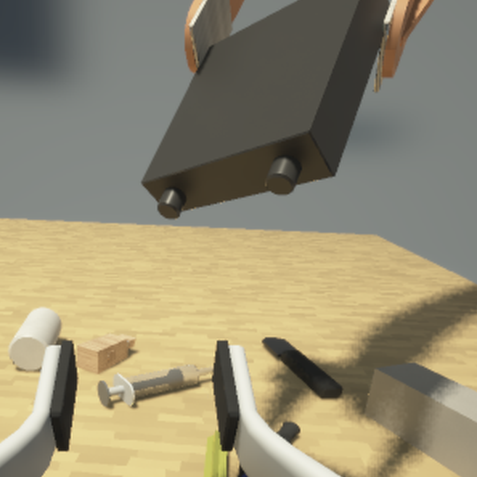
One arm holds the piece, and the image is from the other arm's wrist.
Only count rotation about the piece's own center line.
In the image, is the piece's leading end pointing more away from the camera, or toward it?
toward
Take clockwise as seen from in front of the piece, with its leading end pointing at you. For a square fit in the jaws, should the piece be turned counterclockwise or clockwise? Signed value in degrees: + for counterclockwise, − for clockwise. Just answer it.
-25
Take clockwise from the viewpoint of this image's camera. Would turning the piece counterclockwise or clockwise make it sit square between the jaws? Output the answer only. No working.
clockwise
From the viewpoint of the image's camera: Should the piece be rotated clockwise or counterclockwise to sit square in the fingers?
clockwise
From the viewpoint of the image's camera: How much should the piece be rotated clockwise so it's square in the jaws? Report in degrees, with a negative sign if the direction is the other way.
25
